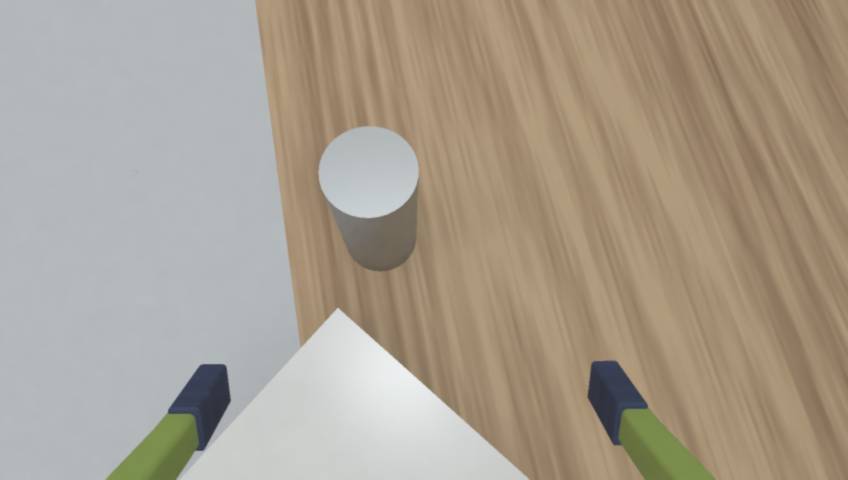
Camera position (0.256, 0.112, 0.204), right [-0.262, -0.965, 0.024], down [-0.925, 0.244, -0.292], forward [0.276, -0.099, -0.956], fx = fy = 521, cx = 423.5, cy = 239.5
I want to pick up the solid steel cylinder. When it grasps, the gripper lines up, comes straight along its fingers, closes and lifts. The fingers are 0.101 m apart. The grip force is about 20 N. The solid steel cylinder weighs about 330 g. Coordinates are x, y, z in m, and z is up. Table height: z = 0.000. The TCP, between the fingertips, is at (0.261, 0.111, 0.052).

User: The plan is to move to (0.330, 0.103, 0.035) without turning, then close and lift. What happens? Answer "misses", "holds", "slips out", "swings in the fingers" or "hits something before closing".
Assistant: holds

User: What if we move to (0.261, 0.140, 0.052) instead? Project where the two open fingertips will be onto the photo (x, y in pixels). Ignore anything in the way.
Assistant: (122, 412) and (490, 407)

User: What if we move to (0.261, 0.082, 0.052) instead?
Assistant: (329, 356) and (680, 353)
